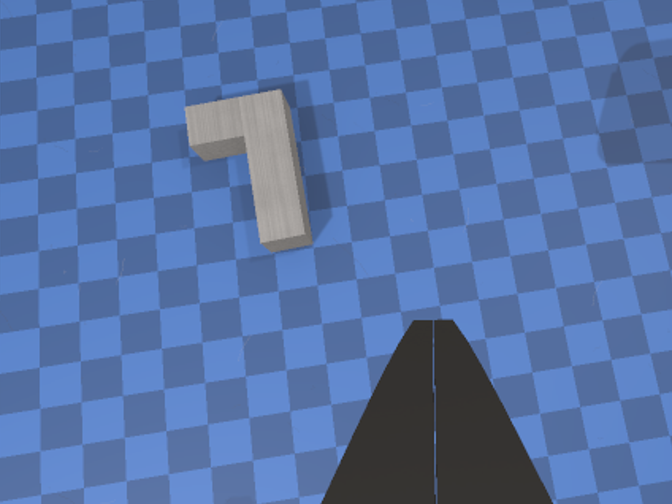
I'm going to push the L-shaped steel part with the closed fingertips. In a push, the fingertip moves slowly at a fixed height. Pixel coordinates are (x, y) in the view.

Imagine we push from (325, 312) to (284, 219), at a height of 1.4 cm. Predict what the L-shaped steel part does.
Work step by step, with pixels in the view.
In the view, it goes mostly up.
The center of mass is at (261, 160).
The push's line passes through the center of mass.
Pushing up, through the center of mass, slides it with almost no turn.
Answer: It slides along with almost no turn.
